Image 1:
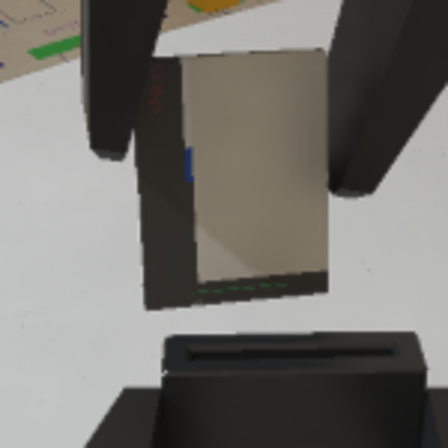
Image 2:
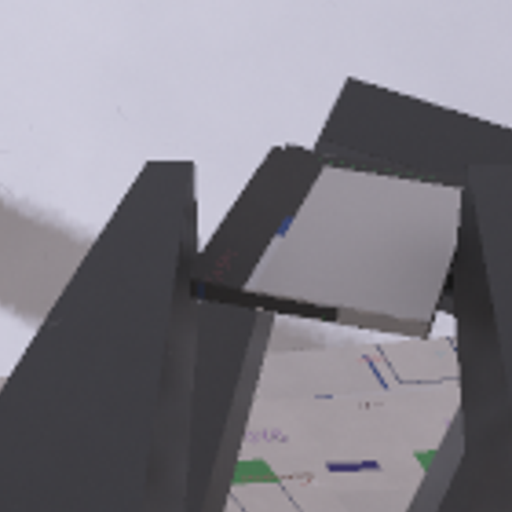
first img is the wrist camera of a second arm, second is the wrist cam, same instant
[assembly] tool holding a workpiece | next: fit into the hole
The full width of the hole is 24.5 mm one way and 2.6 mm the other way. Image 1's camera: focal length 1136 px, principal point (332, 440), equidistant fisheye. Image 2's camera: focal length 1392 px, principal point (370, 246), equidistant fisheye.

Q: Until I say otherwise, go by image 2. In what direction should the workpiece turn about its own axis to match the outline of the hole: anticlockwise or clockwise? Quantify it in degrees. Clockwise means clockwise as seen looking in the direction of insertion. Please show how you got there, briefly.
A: Across its leading end, its midline runs from (272, 153) to (477, 186)
Matched to the hole, that would run from (275, 137) to (474, 203)
So it's rolled about 10° anticlockwise
So: 10° clockwise
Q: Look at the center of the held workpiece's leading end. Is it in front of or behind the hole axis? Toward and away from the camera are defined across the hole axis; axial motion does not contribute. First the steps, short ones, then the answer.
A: Image 2: leading end at (374, 169), hole at (404, 269)
Image 1: leading end at (236, 300), hole at (293, 350)
Let g be the gap along the axis, d the offset away from image 2's camera, and s the offset to the right in image 2
s ≈ -7.4 mm
In image 2 it looks -9.6 mm out along the axis: 0.63 g + 0.78 d + 0.03 s = -9.6
In image 1 it looks 6.5 mm out along the axis: 0.87 g - 0.5 d = 6.5
Solving: g = 0.4 mm, d = -12.3 mm
So: In front
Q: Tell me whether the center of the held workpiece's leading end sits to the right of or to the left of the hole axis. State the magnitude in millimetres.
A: 7.4 mm left
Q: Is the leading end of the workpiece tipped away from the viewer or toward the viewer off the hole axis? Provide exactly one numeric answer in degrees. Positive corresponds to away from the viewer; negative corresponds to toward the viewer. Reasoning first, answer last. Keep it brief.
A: If it were straight, the workpiece would be seen about 35° from end-on
It's seen about 27° from end-on
Its rear end leans 35 - 27 = 8° toward the viewer, so its leading end points away from the viewer
So: 8
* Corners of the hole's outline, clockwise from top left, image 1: (191, 347), (393, 343), (395, 354), (190, 358)
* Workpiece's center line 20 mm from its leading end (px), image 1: (231, 148)
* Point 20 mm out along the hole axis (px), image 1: (295, 196)
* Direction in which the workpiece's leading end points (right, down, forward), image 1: [0.01, 0.90, 0.44]
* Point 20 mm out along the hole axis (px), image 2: (366, 378)
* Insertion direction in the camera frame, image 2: [0.22, -0.58, 0.78]
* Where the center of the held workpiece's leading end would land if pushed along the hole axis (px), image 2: (374, 168)
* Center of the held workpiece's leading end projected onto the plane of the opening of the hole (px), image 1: (236, 302)
